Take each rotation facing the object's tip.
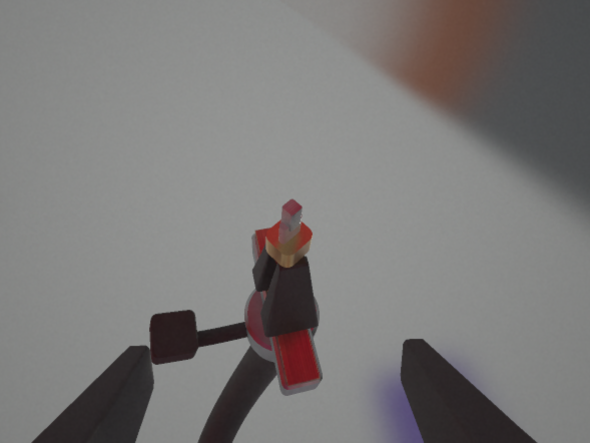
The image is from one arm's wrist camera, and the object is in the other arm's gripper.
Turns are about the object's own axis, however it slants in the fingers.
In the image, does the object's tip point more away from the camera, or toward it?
Toward
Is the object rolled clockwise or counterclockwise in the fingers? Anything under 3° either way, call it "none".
Counterclockwise
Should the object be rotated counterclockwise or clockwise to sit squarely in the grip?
Clockwise
